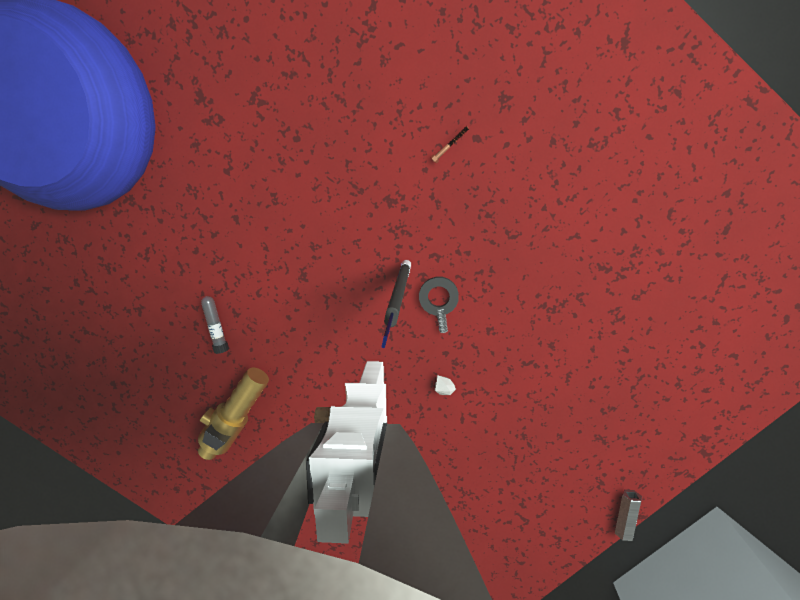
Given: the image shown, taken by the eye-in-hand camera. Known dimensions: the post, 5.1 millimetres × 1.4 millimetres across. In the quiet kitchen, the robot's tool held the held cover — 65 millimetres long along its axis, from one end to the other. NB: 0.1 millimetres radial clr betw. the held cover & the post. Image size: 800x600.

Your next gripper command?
Roll the held cover 13 degrees clockwise, as seen from its rear end. Then slide it straight on.
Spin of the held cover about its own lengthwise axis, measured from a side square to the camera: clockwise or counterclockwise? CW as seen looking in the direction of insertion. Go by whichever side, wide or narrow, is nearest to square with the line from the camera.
counterclockwise
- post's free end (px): [384, 342]
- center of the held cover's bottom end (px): [375, 373]
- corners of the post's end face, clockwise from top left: [383, 335], [387, 336], [384, 348], [381, 347]
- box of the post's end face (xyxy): [381, 335, 387, 348]
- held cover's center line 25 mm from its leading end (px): [363, 414]
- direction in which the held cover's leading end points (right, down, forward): [0.08, -0.30, 0.95]
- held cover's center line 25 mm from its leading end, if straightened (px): [363, 414]
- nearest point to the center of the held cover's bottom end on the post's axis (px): [375, 373]
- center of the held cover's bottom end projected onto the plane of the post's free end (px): [384, 342]
